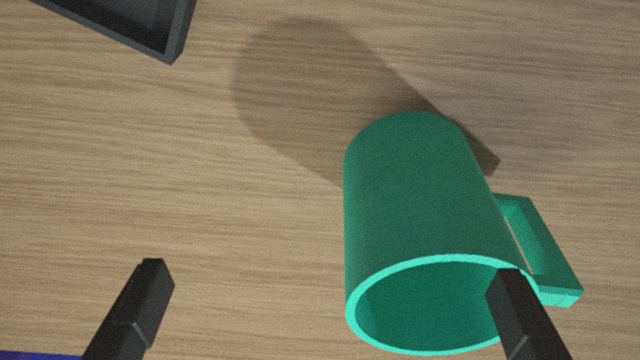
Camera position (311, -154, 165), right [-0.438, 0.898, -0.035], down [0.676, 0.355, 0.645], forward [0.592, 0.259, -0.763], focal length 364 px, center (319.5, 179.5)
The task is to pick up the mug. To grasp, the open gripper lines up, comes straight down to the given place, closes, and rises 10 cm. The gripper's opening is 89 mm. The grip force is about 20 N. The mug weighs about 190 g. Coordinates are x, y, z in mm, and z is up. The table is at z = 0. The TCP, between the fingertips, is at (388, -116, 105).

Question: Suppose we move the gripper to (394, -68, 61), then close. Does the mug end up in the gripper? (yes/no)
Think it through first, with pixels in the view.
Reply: Open fingertips: (319, 224) and (536, 229)
Their height above the table: 61 mm
Way in: clear.
The fingers overlap it by 30 mm from their tips.
Width at the pads: 66 mm
Once gripped, the pads press on it about 20° from head-on.
Weight: about 190 g
Center of mass: (428, 218), 18 mm horizontally from the middle of where it's gripped
The pads can hold that.
Answer: yes
